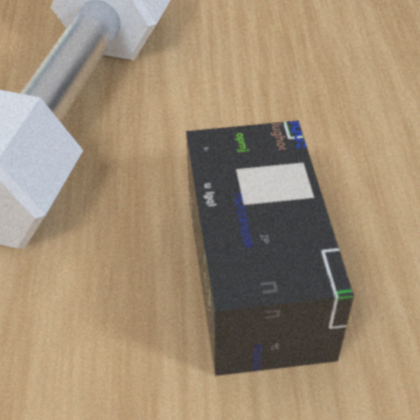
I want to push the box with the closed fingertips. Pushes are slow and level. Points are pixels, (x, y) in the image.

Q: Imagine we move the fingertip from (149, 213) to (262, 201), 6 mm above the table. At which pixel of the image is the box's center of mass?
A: (258, 241)

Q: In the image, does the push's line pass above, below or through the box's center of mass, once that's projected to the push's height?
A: Above it

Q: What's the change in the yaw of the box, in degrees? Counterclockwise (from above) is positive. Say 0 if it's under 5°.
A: -41
